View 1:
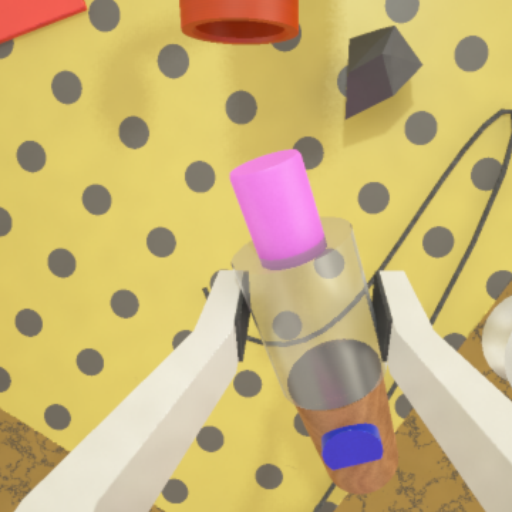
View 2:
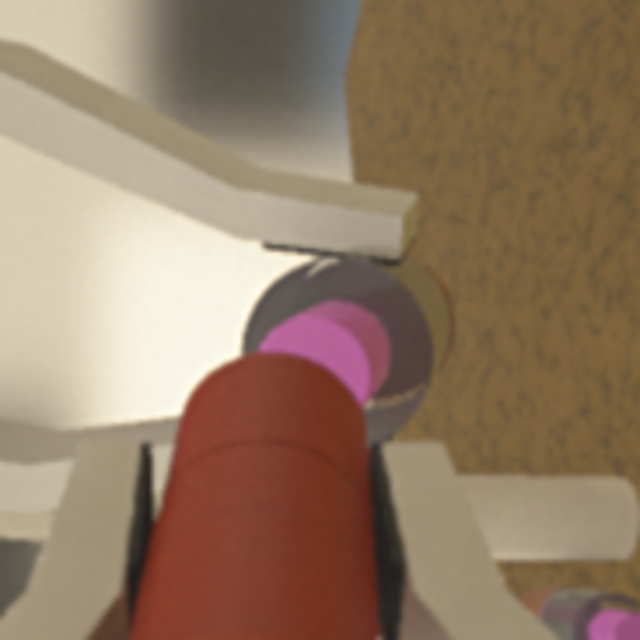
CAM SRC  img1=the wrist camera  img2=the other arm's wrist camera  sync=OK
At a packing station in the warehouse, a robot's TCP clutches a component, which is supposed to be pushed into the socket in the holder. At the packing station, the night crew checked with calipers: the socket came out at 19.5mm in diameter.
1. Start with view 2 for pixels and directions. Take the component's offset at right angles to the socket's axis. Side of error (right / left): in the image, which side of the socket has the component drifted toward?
Right
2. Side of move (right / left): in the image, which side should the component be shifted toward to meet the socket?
Left
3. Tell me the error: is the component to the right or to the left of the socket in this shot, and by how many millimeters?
To the right, 5.3 millimeters
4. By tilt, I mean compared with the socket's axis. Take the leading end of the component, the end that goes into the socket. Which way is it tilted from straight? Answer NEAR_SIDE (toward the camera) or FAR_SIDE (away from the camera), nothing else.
NEAR_SIDE
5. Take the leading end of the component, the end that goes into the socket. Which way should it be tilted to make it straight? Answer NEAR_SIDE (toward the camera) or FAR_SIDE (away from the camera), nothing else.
FAR_SIDE
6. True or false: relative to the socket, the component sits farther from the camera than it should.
True
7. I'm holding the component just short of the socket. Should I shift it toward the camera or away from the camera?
I should shift it toward the camera.
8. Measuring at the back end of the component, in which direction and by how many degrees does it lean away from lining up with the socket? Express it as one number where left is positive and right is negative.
-10.4°
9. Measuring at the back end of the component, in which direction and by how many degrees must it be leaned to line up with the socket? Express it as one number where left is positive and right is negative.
+10.4°
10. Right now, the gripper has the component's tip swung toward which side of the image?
Left
